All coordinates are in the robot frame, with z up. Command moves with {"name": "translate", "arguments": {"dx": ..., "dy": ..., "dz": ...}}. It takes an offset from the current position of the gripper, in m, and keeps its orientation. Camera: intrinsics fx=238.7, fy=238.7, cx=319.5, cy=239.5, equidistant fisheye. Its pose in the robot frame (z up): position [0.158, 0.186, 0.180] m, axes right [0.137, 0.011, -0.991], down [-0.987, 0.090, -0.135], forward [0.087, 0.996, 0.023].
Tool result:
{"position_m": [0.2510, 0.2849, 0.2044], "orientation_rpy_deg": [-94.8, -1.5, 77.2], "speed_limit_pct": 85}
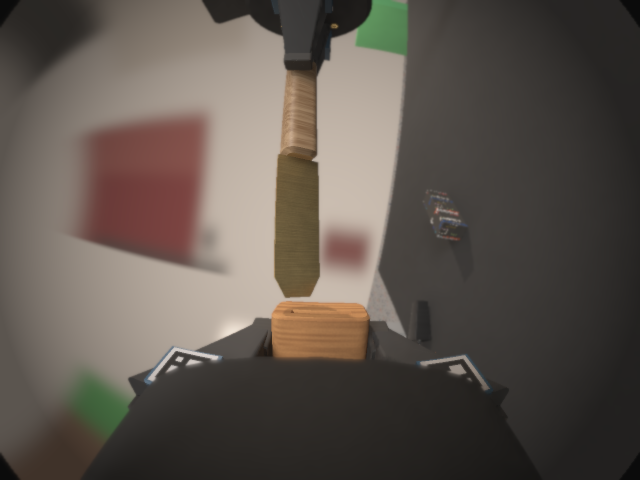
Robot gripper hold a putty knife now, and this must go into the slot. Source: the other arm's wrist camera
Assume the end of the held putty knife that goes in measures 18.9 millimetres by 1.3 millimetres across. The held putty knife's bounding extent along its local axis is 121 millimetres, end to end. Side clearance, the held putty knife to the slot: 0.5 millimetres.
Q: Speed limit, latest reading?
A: 85%
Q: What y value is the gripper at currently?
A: 0.2849 m
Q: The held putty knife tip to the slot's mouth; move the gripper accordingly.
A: {"name": "translate", "arguments": {"dx": -0.0031, "dy": -0.0071, "dz": -0.0097}}
